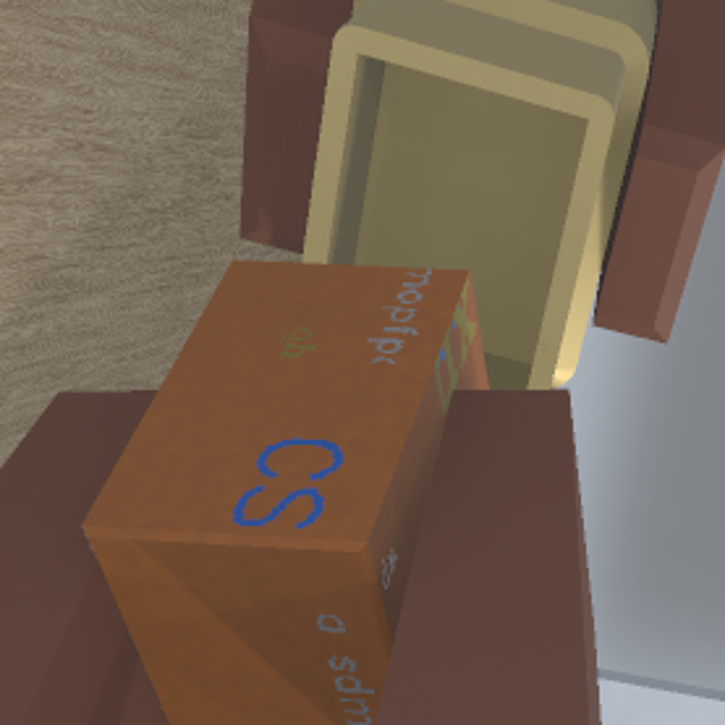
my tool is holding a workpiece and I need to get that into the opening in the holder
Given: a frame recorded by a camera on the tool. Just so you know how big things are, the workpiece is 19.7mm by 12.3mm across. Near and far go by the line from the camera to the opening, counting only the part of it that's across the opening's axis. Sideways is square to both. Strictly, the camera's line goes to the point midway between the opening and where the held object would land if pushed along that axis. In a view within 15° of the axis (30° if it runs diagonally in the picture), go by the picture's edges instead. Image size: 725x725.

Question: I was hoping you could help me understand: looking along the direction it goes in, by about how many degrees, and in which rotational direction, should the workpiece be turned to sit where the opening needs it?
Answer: 16.0° clockwise
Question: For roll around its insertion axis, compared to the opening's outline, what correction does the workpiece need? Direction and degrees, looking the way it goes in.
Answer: Clockwise 16.0°
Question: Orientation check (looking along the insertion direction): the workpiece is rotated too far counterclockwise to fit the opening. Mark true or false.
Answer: True
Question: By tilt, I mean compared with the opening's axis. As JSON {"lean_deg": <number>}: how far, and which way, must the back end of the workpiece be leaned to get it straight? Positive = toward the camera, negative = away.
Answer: {"lean_deg": 15.7}
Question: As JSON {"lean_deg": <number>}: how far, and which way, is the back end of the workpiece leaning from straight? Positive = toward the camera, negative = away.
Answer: {"lean_deg": -15.7}
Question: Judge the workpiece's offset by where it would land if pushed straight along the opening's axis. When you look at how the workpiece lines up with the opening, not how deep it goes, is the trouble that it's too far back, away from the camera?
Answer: Yes
